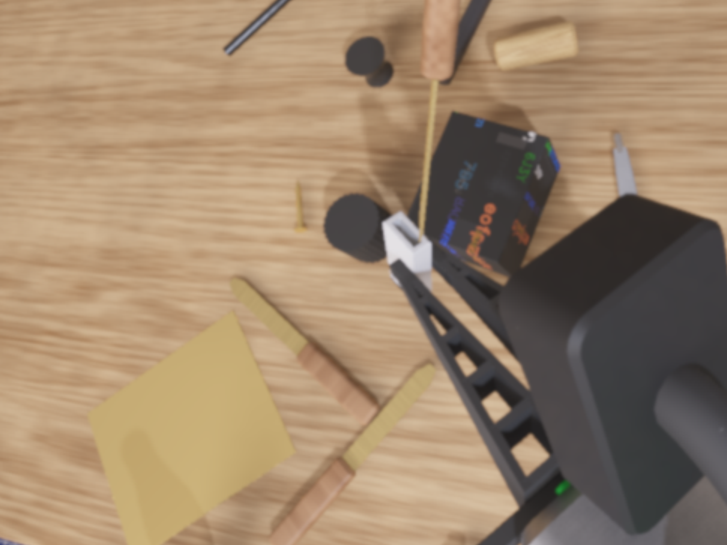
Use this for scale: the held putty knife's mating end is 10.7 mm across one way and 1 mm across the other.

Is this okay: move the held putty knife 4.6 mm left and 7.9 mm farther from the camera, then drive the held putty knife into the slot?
No. Swing the held putty knife's tail end 5° left and 8° closer to the camera, pivoting on its tip. Turn it 40° counterclockwise, as seen from its tail end. Then make that move, and slide it straight in.
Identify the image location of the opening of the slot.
(406, 232)
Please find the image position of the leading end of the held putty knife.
(420, 236)
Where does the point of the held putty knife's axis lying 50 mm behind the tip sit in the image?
(430, 129)
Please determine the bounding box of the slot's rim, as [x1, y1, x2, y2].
[390, 217, 422, 248]
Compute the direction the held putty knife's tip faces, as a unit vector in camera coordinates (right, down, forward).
[-0.11, 0.64, 0.76]
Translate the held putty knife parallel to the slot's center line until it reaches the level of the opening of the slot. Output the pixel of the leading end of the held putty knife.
(420, 250)
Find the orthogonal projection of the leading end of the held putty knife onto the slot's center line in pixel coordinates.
(405, 218)
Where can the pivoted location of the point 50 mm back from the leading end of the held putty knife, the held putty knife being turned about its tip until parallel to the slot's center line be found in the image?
(415, 147)
